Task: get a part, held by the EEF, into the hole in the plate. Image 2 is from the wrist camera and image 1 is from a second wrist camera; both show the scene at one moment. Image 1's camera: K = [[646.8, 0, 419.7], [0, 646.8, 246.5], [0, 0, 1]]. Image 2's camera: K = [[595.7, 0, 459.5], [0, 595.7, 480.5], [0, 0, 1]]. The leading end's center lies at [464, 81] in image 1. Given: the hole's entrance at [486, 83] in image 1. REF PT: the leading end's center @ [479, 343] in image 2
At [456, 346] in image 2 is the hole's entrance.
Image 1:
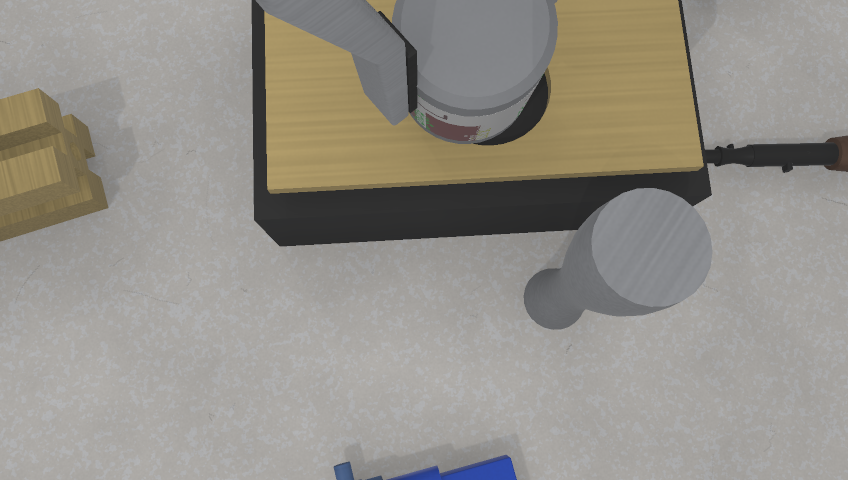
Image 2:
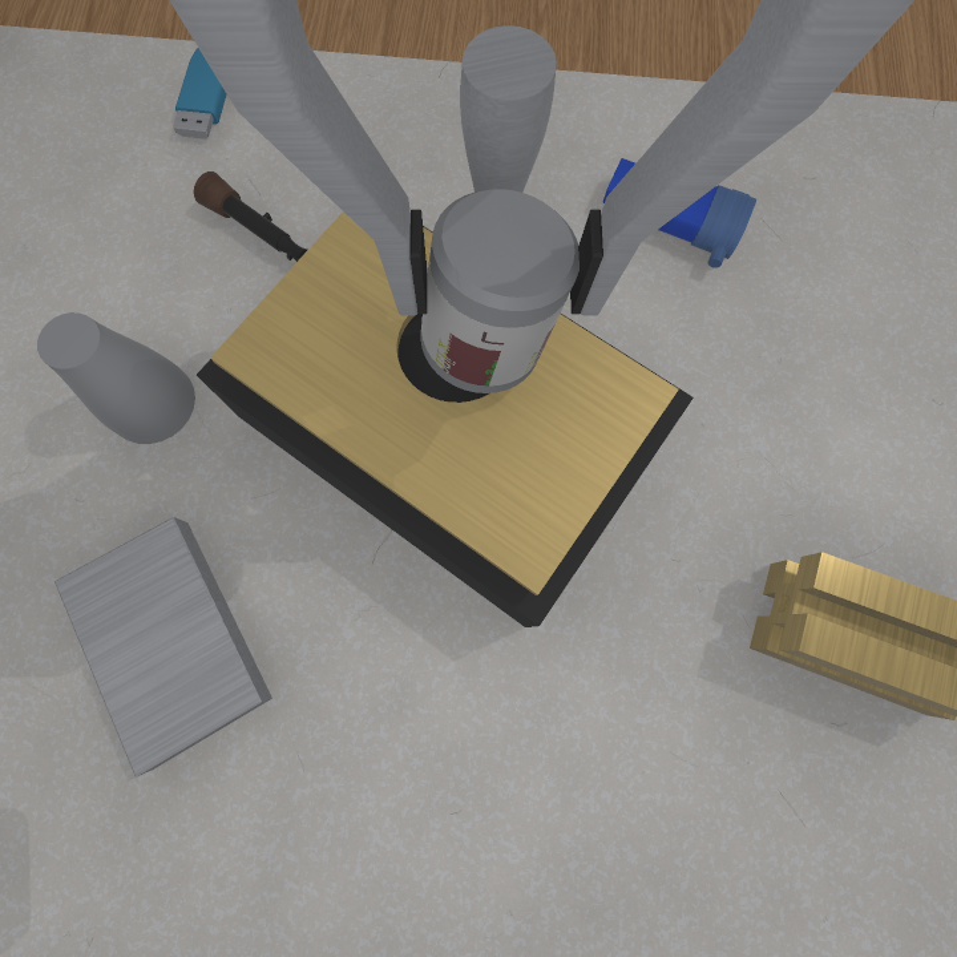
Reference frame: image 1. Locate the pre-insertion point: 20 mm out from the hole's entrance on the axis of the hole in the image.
[496, 47]

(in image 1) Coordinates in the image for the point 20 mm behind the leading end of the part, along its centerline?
[469, 56]

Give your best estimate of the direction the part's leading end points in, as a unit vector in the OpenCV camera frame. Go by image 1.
[0.01, 0.03, 1.00]

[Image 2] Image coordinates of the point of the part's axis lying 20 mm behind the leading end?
[492, 299]

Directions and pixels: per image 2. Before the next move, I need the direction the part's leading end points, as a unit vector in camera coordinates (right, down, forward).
[-0.13, 0.35, 0.93]

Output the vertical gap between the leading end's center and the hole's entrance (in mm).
6.0

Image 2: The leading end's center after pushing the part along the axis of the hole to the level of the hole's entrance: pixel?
[479, 353]

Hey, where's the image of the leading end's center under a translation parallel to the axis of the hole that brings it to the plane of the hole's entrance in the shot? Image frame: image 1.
[462, 91]

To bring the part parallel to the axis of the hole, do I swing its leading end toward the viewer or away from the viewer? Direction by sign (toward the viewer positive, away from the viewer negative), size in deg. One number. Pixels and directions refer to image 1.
9.7

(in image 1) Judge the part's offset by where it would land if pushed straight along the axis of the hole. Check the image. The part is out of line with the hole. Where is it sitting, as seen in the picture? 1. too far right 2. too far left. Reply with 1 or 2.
2

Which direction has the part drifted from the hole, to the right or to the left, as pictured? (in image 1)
It has drifted to the left.

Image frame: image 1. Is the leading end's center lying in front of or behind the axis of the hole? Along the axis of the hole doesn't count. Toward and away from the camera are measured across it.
in front

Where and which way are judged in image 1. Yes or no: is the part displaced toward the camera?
Yes

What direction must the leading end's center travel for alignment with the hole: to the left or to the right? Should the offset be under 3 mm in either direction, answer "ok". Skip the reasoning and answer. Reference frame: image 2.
left
